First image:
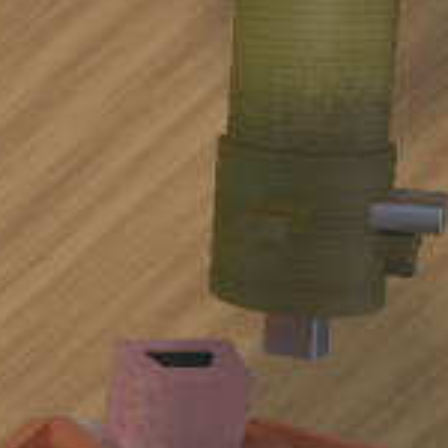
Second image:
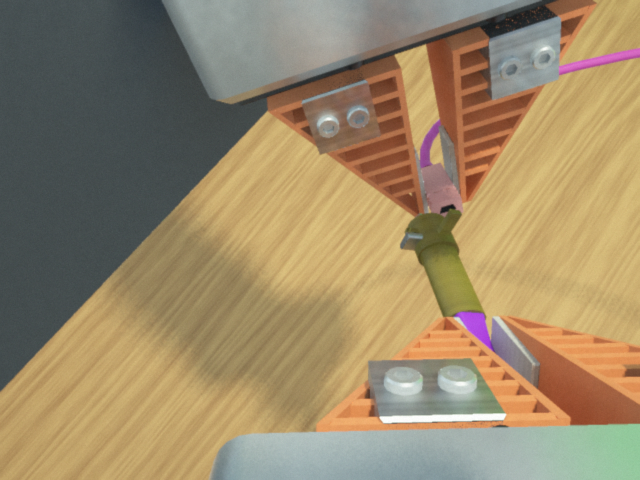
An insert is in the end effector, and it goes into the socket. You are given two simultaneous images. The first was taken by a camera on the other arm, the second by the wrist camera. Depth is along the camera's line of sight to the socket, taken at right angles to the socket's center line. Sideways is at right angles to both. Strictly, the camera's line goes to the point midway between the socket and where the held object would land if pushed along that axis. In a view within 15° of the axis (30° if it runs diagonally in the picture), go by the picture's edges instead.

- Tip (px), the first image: [290, 353]
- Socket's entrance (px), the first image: [182, 358]
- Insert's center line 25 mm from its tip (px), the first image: [313, 30]
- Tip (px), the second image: [422, 216]
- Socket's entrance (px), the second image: [447, 208]
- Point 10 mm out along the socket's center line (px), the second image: [457, 226]
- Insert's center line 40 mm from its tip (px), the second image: [466, 321]
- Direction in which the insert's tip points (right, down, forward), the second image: [-0.15, -0.71, 0.69]
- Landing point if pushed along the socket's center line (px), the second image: [422, 215]
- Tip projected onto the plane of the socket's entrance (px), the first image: [289, 361]

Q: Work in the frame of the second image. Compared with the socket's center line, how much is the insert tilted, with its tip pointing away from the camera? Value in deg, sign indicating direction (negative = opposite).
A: -12

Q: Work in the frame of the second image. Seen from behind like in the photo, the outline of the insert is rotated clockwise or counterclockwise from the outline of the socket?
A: clockwise

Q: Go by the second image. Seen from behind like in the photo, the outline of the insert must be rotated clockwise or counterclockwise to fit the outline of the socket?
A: counterclockwise

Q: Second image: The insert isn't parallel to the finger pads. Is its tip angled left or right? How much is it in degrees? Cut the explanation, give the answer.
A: Left, 7°
